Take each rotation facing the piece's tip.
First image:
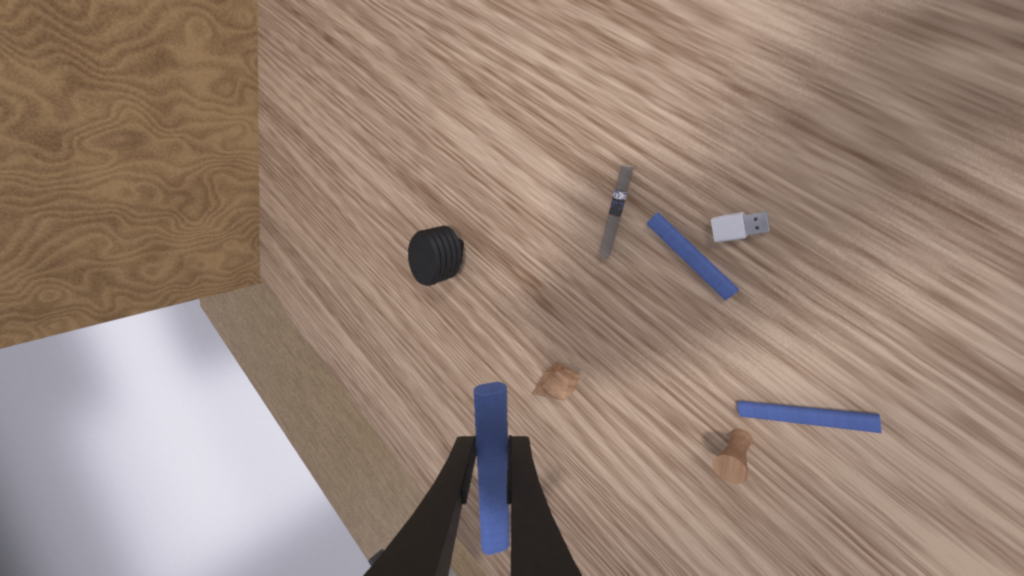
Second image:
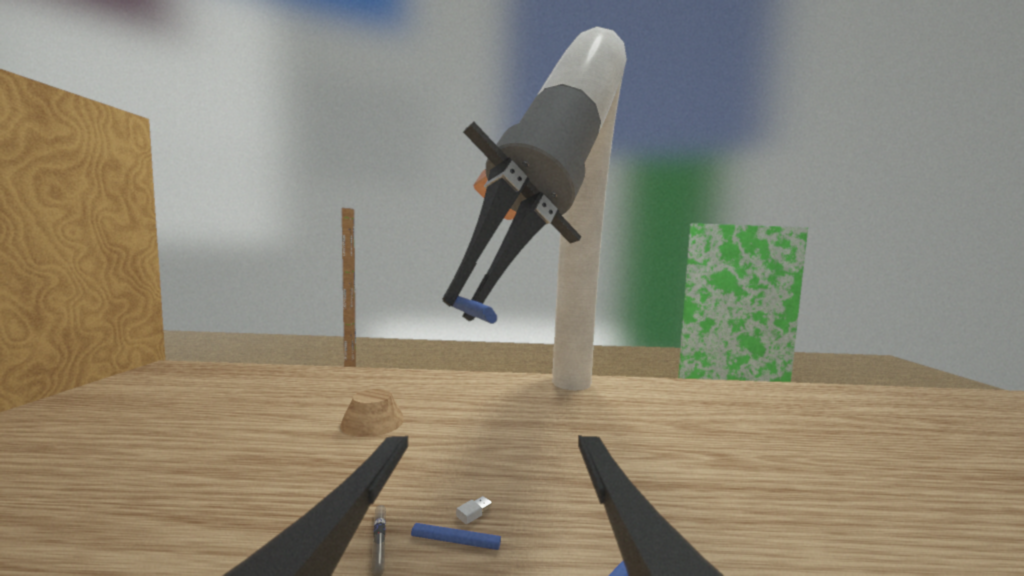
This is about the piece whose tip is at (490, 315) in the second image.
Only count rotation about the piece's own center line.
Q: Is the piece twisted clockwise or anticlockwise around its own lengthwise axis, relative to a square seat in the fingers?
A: Clockwise
